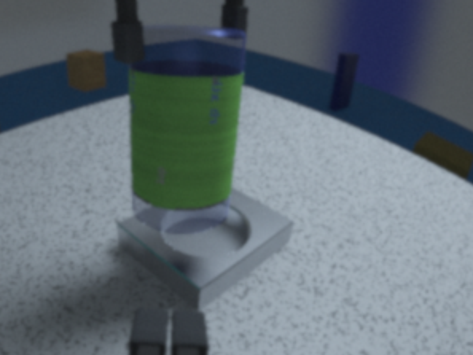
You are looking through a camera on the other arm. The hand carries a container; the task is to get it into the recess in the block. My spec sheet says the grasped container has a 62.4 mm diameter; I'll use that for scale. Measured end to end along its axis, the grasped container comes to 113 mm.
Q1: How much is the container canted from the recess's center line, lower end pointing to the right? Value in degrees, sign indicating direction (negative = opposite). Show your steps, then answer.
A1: Lower end at (180, 208)
50 mm back along its center line: (183, 135)
If it were straight, that would be at (182, 137)
The difference has a component of 0.5 px to the right
At about 1.73 px/mm, that's 0.5 / 1.73 = 0.3 mm
Its upper end leans asin(0.3 / 50) = 0° that way
=> 0
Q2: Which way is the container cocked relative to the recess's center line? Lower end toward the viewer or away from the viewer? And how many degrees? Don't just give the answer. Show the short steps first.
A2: If it were straight, the container would be seen about 55° from end-on
It's seen about 59° from end-on
Its upper end leans 59 - 55 = 4° away from the viewer, so its lower end points toward the viewer
=> Toward, 4 deg
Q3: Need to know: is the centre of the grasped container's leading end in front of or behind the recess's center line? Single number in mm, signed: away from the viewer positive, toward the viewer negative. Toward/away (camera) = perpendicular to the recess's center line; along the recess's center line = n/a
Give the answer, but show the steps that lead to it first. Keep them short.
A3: Lower end at (180, 208), recess at (204, 225)
Gap along the axis ≈ 36.5 mm
Pushed straight in, it lands at (178, 250)
Its miss has a component of 27.1 px toward the viewer
Scale that way ≈ 0.86 px/mm
Offset = 27.1 / 0.86 = 31.5 mm
=> -31.5
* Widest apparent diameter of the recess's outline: 89 px
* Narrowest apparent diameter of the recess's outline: 54 px
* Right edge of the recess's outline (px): (248, 228)
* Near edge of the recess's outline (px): (204, 255)
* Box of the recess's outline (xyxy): [160, 200, 248, 255]
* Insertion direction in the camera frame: [-0.01, 0.78, 0.63]
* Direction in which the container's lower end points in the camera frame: [-0.02, 0.83, 0.56]
